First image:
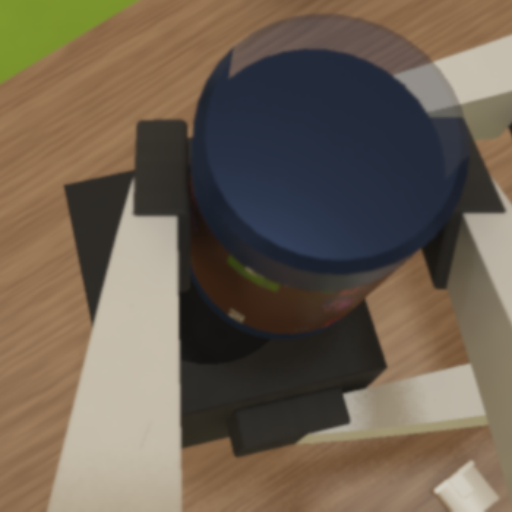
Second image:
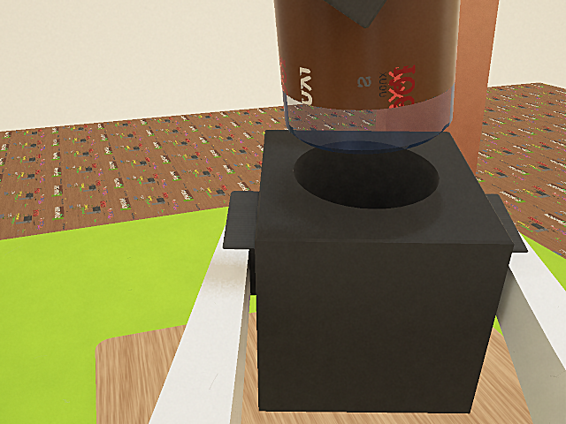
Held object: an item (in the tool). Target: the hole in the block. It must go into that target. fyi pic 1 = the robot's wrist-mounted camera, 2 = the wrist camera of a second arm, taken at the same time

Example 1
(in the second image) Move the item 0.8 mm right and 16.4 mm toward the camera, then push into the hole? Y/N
No. That move goes the wrong way. Swing the item's back end 5.5° right, pivoting on its leading end. Move the item 0.8 mm right and 16.4 mm away from the camera. Then push it straight in.
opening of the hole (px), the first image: [207, 276]
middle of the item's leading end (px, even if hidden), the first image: [278, 246]
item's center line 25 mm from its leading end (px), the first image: [290, 221]
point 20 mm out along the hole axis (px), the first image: [210, 253]
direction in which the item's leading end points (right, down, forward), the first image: [0.00, 0.32, 0.95]
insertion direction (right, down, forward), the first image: [0.01, 0.41, 0.91]
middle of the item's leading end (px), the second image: [367, 121]
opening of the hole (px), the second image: [365, 171]
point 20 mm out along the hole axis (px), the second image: [370, 113]
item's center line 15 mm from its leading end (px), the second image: [366, 68]
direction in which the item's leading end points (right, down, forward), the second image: [0.08, 0.86, 0.50]
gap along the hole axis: 23.9 mm
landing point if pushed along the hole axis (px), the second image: [360, 196]
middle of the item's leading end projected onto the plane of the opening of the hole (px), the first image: [269, 274]
